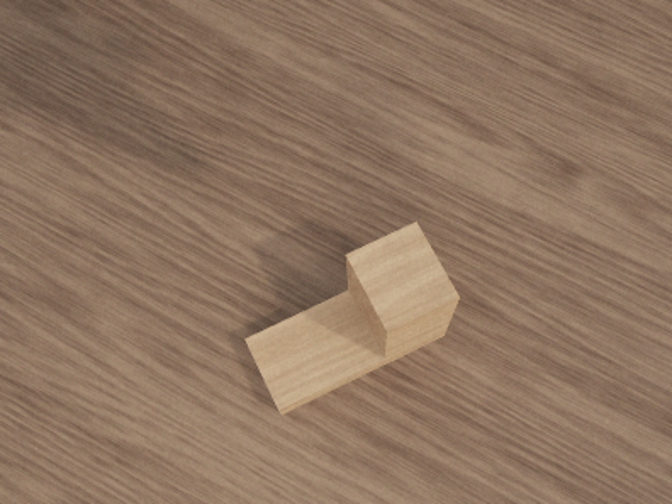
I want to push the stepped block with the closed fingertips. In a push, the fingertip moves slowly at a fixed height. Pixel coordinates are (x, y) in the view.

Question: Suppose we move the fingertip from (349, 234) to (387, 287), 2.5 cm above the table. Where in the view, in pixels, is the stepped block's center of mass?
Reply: (375, 313)

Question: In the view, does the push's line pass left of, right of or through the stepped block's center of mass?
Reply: Right of it

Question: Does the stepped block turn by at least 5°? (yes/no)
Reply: yes
